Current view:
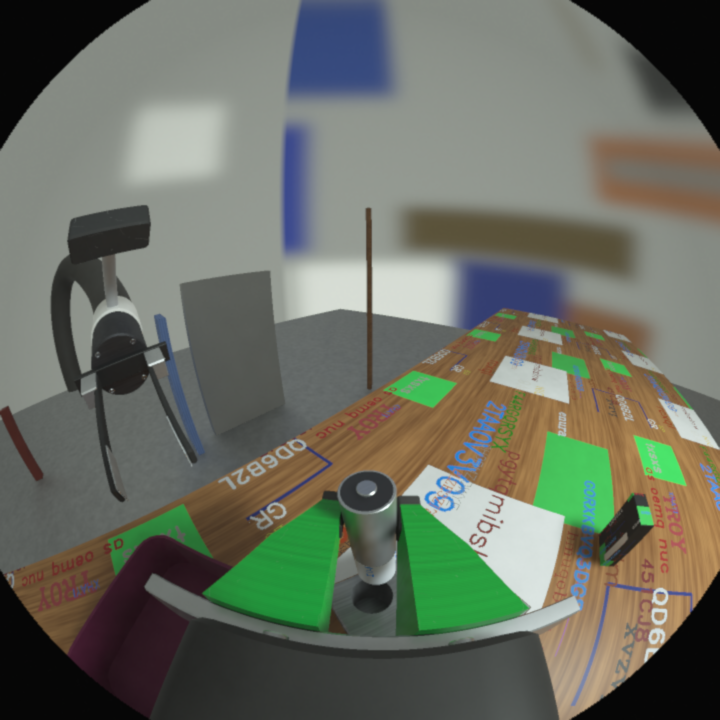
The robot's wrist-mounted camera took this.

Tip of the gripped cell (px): [376, 568]
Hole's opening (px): [372, 595]
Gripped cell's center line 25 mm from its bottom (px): [373, 547]
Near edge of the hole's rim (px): [370, 613]
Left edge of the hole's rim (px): [350, 593]
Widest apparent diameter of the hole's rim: 42 px
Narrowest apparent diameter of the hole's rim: 35 px
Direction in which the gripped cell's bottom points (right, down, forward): [0.09, 0.93, 0.36]
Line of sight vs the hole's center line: 16.5°
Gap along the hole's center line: 13.8 mm
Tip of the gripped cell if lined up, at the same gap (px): [372, 588]
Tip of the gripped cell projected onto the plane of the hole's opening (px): [375, 577]

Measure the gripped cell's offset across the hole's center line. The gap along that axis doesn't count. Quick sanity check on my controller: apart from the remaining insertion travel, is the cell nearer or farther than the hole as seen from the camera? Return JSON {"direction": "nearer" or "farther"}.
{"direction": "farther"}

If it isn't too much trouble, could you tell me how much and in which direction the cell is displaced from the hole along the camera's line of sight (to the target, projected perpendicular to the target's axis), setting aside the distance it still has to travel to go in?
11.1 mm away from the camera
